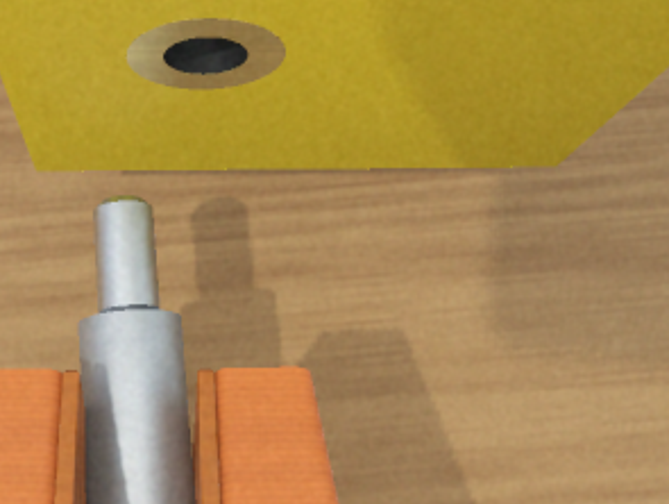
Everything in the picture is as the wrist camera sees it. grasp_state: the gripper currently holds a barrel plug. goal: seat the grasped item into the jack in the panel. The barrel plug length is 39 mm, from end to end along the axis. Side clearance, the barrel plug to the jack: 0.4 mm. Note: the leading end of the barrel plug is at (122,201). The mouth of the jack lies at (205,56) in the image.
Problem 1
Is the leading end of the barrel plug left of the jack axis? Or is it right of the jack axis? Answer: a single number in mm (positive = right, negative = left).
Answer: -6.9

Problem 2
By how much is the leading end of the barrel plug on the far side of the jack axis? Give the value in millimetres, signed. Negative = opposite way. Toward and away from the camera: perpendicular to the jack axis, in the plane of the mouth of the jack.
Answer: 20.8

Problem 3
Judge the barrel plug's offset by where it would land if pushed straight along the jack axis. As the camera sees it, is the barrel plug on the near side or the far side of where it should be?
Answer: the far side

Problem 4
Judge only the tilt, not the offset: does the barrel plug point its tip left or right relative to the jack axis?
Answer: left

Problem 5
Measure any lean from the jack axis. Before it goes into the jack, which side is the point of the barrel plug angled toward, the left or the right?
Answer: It's angled toward the left.

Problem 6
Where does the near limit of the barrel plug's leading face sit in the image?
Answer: (121,195)

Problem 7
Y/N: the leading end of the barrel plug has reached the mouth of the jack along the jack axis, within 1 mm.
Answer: no

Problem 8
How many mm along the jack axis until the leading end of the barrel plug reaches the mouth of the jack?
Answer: 4.5 mm

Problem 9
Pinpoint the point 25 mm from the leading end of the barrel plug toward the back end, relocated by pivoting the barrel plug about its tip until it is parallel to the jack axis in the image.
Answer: (120,487)

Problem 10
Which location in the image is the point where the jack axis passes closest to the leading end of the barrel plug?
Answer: (207,112)

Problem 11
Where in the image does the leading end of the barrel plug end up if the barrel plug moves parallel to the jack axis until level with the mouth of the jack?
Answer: (122,156)

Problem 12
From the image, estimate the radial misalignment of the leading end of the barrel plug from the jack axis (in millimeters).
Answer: 21.9 mm
